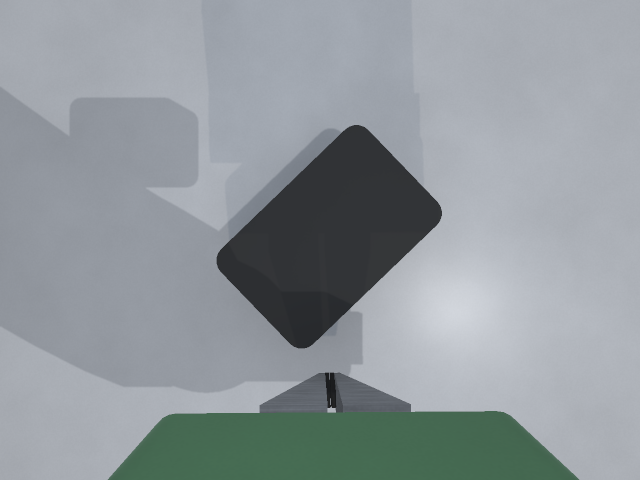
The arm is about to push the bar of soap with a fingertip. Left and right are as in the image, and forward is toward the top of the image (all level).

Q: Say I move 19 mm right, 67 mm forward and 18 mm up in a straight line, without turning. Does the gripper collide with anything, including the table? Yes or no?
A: Yes
